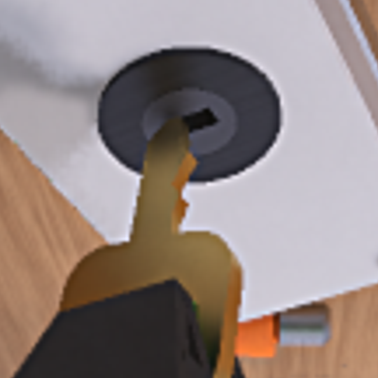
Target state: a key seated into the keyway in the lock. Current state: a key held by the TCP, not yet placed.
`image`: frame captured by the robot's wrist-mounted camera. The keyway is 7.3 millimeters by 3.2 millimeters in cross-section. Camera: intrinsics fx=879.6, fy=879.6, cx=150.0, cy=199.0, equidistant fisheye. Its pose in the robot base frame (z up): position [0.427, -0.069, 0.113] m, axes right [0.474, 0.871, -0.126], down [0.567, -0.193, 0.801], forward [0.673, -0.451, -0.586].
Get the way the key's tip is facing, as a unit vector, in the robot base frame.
[-0.01, 0.04, -1.00]

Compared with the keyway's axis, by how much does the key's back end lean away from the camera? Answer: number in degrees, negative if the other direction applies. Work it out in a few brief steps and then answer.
If it were straight, the key would be seen about 45° from end-on
It's seen about 51° from end-on
Its back end leans 51 - 45 = 6° away from the camera, so its tip points towards the camera
So: +6

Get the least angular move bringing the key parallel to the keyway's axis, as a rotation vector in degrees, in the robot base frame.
[-10, -1, 0]

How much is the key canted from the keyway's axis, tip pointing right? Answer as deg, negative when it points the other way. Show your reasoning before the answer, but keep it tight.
Tip at x=177, y=123
20 mm back along its center line: x=155, y=254
If it were straight, that would be at x=180, y=247
The difference has a component of 25.5 px left
At about 8.62 px/mm, that's 25.5 / 8.62 = 3.0 mm
Its back end leans asin(3.0 / 20) = 9° that way, so its tip points right
So: +9

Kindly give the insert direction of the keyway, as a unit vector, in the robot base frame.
[0.00, -0.13, -0.99]

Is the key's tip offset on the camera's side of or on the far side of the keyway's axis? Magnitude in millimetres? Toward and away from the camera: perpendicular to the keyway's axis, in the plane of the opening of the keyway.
camera's side, 1.3 mm
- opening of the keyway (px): x=189, y=123
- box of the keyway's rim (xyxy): [159, 106, 219, 140]
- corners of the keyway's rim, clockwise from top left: x=159, y=125, x=209, y=106, x=219, y=122, x=170, y=140
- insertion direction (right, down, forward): [0.01, -0.77, 0.64]
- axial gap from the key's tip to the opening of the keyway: 1.3 mm
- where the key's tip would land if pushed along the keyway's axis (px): x=177, y=116
